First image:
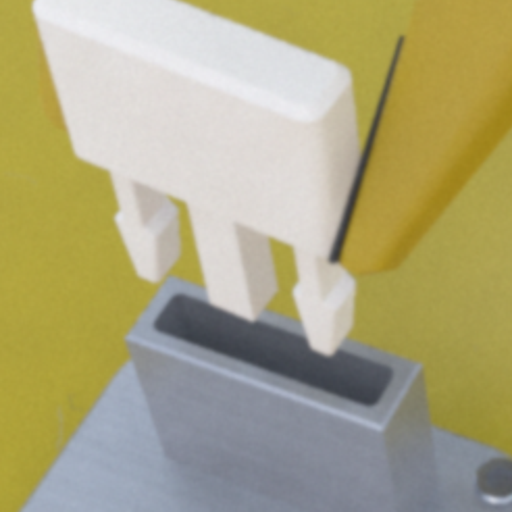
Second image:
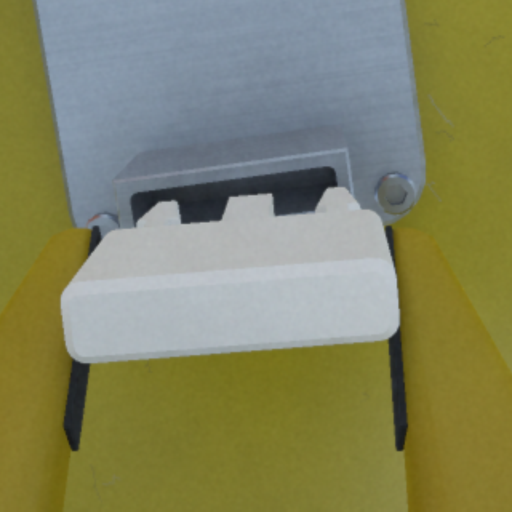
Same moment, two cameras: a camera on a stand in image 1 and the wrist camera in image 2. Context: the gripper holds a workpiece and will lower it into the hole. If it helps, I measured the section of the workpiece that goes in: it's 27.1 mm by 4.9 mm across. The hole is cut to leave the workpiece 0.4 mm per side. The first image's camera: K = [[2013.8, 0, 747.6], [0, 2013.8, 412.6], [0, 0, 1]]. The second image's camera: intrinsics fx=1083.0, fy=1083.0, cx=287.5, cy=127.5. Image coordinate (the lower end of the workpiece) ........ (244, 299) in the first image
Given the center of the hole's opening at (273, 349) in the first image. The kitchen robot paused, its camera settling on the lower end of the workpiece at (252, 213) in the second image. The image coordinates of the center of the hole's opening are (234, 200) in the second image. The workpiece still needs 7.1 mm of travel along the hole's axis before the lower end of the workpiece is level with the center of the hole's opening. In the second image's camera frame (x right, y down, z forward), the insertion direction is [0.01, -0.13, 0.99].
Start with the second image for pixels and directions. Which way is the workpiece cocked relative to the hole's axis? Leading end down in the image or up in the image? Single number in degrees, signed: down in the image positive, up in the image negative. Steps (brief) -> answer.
Leading end at (252, 213)
30 mm back along its center line: (236, 281)
If it were straight, that would be at (240, 275)
The difference has a component of 6.4 px down in the image
At about 9.64 px/mm, that's 6.4 / 9.64 = 0.7 mm
Its back end leans asin(0.7 / 30) = 1° that way, so its leading end points up in the image
=> -1
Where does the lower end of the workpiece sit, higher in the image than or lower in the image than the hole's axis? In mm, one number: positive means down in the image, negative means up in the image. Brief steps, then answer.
Leading end at (252, 213), hole at (234, 200)
Gap along the axis ≈ 7.1 mm
Pushed straight in, it lands at (255, 202)
Its miss has a component of 1.8 px down in the image
Scale that way ≈ 7.29 px/mm
Offset = 1.8 / 7.29 = 0.2 mm
=> 0.2
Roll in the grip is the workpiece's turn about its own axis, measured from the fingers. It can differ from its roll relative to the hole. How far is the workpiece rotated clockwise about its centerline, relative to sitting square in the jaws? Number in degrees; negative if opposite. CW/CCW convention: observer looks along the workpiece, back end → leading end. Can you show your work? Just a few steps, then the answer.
Across its leading end, its midline runs from (158, 221) to (347, 205)
Square in the fingers, that would run from (158, 212) to (348, 213)
So it's rolled about 5° counterclockwise
=> -5
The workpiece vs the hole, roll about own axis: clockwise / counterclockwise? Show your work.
Across its leading end, its midline runs from (158, 221) to (347, 205)
Matched to the hole, that would run from (159, 225) to (347, 200)
So it's rolled about 3° clockwise
=> clockwise
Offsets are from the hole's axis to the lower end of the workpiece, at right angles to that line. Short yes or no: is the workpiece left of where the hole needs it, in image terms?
No
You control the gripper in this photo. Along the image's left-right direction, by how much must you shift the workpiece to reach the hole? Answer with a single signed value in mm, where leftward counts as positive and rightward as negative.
+2.8 mm
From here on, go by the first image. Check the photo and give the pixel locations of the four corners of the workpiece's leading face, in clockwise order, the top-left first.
(161, 243), (354, 323), (330, 356), (136, 274)
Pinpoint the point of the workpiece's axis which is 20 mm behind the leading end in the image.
(219, 178)
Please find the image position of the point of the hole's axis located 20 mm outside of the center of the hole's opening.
(246, 236)
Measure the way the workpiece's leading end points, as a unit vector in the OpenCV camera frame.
[-0.08, 0.57, 0.82]
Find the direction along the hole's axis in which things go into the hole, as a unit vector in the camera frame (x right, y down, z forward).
[-0.05, 0.56, 0.83]
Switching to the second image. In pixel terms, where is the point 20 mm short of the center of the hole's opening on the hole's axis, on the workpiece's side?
(224, 234)
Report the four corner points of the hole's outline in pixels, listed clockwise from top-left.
(128, 193), (334, 165), (340, 207), (135, 235)
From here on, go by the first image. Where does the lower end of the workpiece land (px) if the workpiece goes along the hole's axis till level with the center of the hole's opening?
(254, 337)
